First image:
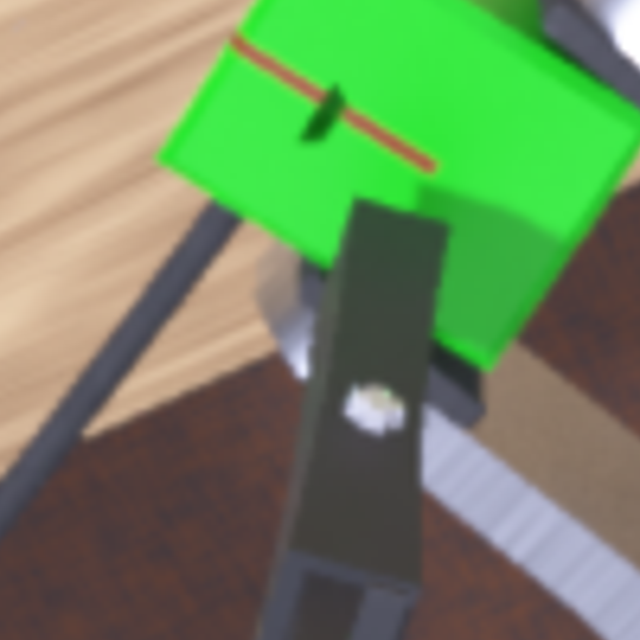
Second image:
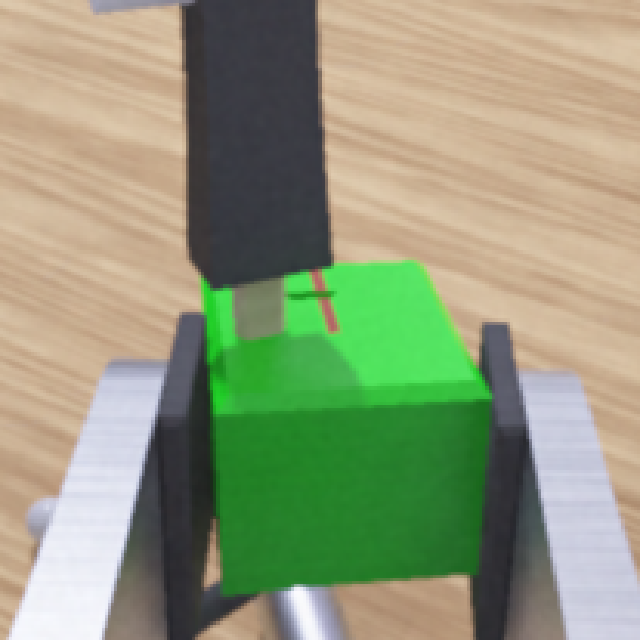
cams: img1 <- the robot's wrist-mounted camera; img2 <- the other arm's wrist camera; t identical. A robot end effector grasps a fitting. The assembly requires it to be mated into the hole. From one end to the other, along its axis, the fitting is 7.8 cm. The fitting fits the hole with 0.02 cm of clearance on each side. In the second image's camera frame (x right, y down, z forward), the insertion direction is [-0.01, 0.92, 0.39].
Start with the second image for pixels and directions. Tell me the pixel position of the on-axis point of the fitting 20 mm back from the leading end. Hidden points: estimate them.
[251, 80]
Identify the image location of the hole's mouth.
[310, 295]
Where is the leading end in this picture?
[262, 332]
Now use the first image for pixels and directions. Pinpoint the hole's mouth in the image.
[324, 118]
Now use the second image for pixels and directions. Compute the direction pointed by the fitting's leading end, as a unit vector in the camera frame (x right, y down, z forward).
[0.01, 0.89, 0.46]
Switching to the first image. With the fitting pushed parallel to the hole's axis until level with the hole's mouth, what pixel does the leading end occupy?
[386, 238]
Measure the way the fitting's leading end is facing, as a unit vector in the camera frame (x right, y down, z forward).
[0.04, -0.24, 0.97]
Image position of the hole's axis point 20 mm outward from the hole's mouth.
[279, 223]
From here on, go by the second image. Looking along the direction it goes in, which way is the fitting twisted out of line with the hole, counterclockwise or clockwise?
It's twisted 15° counterclockwise out of line.
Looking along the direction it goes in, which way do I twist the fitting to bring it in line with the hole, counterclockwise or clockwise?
Twist it 15° clockwise.
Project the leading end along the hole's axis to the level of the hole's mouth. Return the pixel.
[262, 335]
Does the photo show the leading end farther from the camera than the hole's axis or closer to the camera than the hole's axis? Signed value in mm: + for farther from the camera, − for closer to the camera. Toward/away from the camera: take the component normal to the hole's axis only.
-8
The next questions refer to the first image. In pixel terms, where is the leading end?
[386, 239]
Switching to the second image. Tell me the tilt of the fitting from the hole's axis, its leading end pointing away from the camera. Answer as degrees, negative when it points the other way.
4
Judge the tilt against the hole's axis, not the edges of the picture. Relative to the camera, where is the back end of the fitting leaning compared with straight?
Toward the camera
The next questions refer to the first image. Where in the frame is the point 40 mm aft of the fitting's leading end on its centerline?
[337, 571]
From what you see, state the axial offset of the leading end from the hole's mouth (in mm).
0 mm
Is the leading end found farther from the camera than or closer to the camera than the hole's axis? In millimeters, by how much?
farther, 6 mm
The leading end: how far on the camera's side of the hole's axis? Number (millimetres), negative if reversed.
-6
